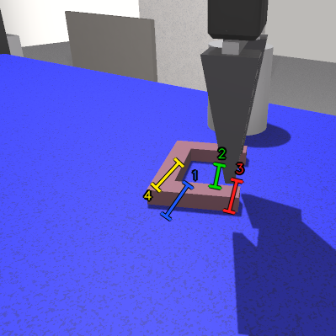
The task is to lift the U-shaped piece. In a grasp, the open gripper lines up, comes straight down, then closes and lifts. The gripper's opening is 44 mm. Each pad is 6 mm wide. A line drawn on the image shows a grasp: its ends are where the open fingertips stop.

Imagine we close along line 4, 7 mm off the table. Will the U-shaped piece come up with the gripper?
No
